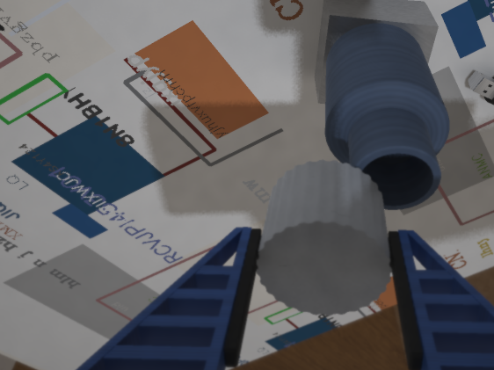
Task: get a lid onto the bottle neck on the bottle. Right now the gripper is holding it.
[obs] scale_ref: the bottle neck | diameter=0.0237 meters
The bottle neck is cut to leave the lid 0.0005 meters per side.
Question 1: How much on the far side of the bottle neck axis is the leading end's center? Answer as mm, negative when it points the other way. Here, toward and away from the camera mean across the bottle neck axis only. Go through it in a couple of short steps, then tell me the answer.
Leading end at (326, 205), bottle neck at (395, 180)
Gap along the axis ≈ 1.6 mm
Pushed straight on, it lands at (326, 200)
Its miss has a component of 15.1 px farther from the camera
Scale that way ≈ 2.61 px/mm
Offset = 15.1 / 2.61 = 5.8 mm
Final answer: 5.8
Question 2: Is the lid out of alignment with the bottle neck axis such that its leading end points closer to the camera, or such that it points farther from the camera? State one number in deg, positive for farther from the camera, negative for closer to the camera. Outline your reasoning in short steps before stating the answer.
If it were straight, the lid would be seen about 51° from end-on
It's seen about 46° from end-on
Its rear end leans 51 - 46 = 5° closer to the camera, so its leading end points farther from the camera
Final answer: 5
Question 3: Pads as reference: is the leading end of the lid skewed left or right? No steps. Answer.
Right
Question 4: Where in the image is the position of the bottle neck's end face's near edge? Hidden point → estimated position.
(395, 148)
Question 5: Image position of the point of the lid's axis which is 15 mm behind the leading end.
(324, 254)
